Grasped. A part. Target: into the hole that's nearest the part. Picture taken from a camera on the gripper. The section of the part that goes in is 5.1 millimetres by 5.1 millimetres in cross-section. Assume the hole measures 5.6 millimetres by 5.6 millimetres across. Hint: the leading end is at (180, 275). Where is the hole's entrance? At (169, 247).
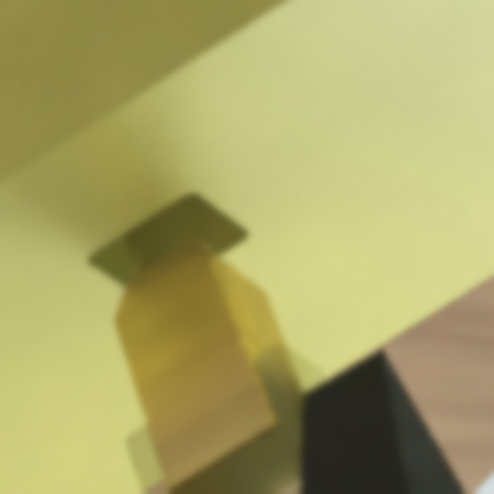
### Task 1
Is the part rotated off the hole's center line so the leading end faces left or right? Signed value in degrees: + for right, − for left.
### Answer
0
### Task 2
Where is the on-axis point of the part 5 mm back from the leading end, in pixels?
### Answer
(217, 381)
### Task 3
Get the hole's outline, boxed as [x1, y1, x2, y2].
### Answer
[81, 189, 254, 302]
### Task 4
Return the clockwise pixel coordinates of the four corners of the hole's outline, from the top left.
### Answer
(81, 259), (192, 189), (254, 235), (147, 302)
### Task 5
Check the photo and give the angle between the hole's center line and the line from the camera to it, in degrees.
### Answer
60 deg
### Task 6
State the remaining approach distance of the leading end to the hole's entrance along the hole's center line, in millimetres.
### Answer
1.3 mm
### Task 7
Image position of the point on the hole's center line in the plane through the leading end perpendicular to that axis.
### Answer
(179, 274)
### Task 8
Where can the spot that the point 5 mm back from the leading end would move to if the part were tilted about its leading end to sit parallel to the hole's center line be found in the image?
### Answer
(217, 381)
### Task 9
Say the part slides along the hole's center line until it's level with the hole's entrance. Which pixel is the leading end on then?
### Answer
(170, 248)
